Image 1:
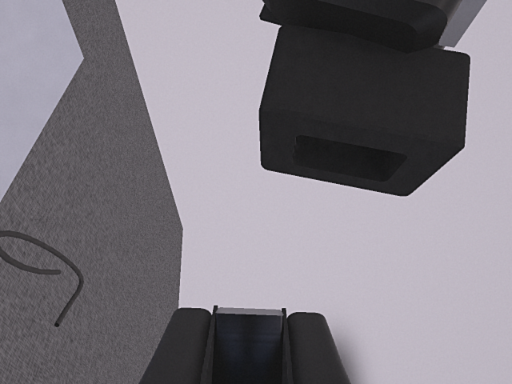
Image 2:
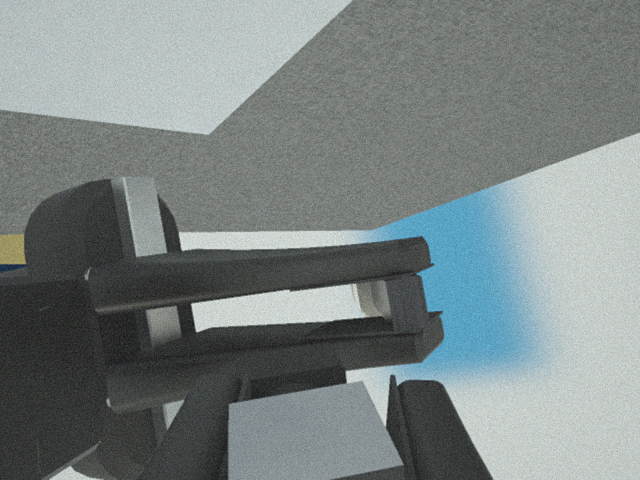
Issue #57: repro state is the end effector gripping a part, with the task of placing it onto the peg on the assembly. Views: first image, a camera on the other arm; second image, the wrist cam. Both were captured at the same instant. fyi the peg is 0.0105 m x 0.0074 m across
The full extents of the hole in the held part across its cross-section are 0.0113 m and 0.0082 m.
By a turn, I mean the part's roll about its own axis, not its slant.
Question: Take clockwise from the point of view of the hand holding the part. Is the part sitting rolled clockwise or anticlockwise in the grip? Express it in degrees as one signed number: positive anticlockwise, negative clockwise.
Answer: 7.7
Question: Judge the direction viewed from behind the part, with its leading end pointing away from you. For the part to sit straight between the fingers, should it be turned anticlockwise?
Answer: no
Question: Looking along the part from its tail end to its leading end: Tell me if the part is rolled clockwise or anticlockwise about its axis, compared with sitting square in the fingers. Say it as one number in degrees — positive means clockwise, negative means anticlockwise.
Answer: -7.7
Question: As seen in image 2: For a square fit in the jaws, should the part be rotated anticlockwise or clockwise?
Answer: clockwise
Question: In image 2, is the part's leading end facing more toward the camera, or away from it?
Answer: away
